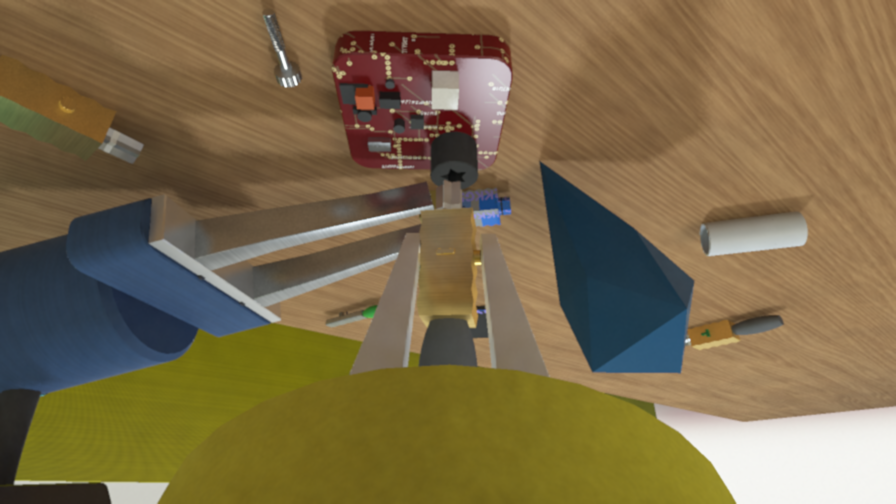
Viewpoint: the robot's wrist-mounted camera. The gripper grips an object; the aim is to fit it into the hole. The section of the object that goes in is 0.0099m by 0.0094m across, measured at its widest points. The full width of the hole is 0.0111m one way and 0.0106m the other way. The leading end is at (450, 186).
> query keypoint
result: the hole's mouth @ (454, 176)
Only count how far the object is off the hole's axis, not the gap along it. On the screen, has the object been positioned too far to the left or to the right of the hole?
It has been positioned too far to the left.

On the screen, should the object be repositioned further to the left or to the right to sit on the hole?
It should be repositioned further to the right.

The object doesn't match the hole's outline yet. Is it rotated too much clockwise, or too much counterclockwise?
It's rotated too much counterclockwise.

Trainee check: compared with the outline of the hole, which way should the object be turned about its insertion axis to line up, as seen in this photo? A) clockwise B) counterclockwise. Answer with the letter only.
A

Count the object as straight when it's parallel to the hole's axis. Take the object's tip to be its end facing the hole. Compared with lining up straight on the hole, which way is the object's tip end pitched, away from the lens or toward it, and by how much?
Toward the lens, 4°

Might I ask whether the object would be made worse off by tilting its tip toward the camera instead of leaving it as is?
Yes

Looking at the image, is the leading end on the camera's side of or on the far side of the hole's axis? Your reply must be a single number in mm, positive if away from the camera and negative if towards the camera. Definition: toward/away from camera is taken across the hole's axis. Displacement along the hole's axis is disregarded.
-13.5

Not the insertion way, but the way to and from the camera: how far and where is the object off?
13.5 mm too close to the camera

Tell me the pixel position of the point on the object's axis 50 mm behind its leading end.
(448, 316)

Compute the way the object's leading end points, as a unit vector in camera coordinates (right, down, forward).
[0.01, -0.92, 0.40]

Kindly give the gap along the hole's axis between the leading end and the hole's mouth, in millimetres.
14.4 mm

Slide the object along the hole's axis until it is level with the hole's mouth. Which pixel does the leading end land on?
(449, 155)
